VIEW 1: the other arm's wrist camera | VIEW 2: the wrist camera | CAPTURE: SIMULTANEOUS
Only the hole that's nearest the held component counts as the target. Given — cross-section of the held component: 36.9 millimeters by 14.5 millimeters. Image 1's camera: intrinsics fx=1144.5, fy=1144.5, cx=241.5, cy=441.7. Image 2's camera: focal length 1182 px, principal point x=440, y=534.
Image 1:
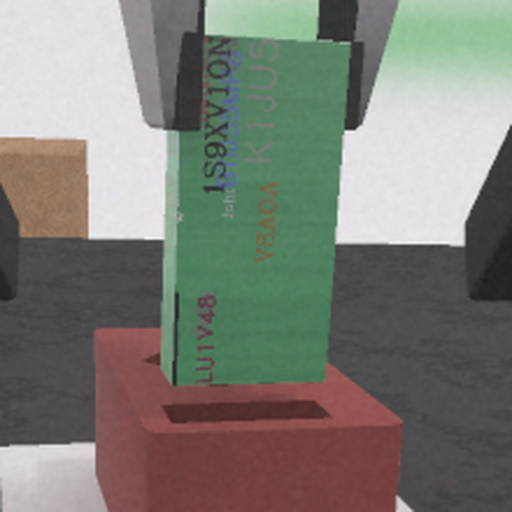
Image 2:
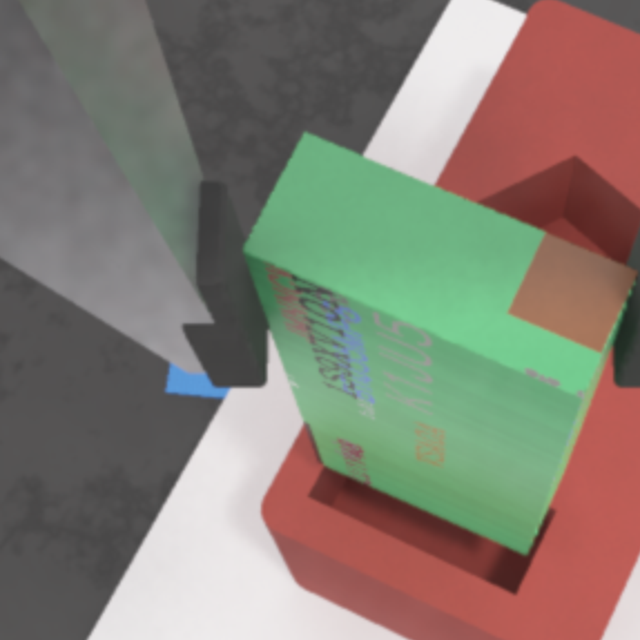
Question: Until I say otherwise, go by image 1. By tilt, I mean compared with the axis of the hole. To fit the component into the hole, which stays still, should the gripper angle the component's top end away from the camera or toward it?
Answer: Angle the top end 2 degrees away from the camera.
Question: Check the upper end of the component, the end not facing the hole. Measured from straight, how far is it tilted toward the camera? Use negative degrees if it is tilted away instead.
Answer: 2°
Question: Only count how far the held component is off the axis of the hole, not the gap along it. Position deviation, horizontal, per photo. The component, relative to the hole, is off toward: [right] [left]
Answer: Left
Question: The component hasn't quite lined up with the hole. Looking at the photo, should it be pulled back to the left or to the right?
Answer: It should be pulled back to the right.
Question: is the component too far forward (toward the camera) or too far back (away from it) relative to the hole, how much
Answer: too far back, 4 mm
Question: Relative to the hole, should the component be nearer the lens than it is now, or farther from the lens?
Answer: Nearer
